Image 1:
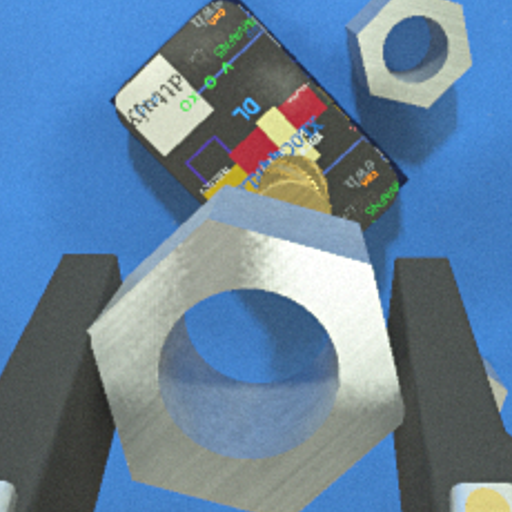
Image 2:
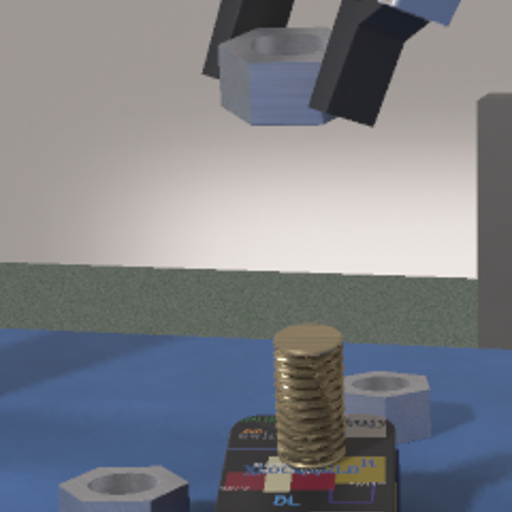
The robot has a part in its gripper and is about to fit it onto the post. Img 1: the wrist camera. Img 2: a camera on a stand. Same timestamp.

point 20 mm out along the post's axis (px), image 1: (288, 240)

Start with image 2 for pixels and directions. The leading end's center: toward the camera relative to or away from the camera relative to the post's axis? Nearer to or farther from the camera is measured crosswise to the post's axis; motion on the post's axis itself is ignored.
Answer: toward
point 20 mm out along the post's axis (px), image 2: (306, 282)
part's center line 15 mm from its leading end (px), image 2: (289, 60)
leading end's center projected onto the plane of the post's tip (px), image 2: (298, 347)

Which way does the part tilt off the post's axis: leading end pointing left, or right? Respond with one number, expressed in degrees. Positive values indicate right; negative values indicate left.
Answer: 0
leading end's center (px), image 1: (259, 313)
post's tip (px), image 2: (308, 337)
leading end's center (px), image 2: (291, 106)
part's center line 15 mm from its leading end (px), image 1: (252, 356)
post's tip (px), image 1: (290, 219)
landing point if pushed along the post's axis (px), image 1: (278, 194)
